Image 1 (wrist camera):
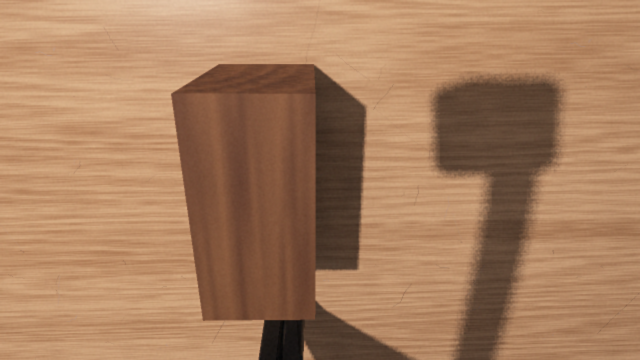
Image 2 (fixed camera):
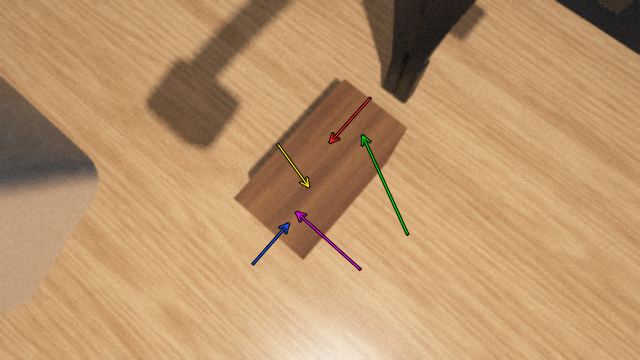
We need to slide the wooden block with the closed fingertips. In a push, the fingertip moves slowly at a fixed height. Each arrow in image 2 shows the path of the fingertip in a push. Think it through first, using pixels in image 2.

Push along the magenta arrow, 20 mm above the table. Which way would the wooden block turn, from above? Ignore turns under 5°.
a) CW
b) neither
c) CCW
Center of mass: [321, 178]
Path: [360, 269] to [296, 212]
Looking along the push, its line passes 19 mm left of the center of mass.
Pushing on the left turns it clockwise.
Answer: a
